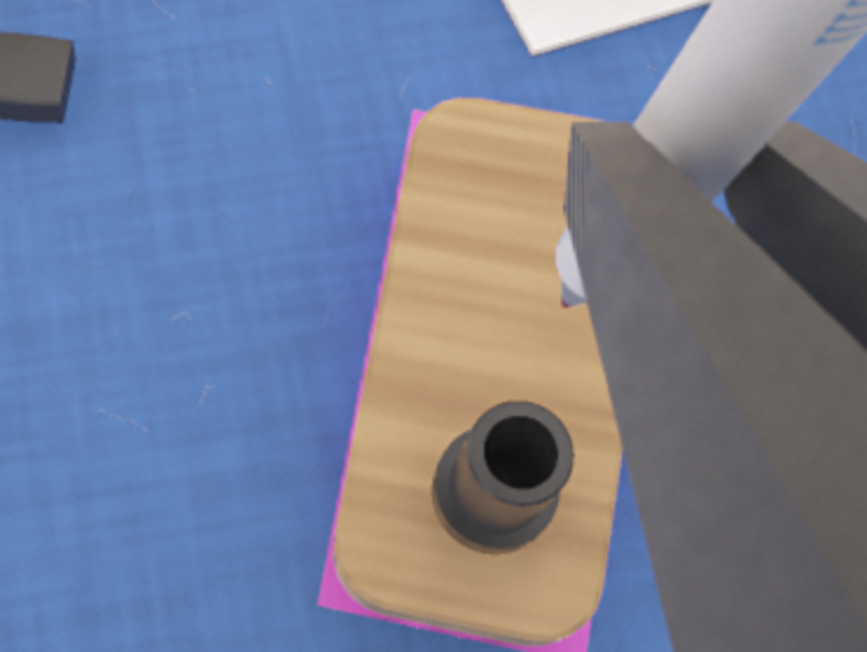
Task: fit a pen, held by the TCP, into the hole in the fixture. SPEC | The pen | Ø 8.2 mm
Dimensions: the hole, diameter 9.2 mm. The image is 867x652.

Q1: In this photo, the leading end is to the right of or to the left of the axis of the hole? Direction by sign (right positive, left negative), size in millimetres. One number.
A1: 0.9
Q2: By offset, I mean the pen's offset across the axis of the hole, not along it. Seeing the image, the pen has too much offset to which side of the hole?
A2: The right
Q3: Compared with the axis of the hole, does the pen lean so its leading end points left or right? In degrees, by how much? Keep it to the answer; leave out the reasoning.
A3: 1° left
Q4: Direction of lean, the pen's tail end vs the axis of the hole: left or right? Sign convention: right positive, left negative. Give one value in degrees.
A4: 1
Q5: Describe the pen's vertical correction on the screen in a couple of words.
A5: Move it down
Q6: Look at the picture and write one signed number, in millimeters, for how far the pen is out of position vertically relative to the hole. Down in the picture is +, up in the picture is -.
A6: -9.3 mm
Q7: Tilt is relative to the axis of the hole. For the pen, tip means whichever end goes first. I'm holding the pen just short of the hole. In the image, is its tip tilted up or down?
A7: Up
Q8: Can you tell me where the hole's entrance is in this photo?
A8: (520, 452)
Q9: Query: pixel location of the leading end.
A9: (565, 304)
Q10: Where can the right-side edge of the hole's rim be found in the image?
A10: (558, 451)
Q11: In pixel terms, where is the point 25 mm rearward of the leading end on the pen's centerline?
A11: (613, 241)
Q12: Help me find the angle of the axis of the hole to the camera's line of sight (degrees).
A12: 12
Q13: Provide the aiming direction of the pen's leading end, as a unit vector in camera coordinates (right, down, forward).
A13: [0.04, 0.30, 0.95]
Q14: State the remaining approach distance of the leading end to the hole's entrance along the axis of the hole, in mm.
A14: Hard to tell when looking along the axis: about 26 to 47 mm. A side view would help.
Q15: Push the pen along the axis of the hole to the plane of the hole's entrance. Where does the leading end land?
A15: (523, 377)
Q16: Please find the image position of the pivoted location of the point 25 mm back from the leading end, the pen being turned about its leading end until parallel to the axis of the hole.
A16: (606, 231)
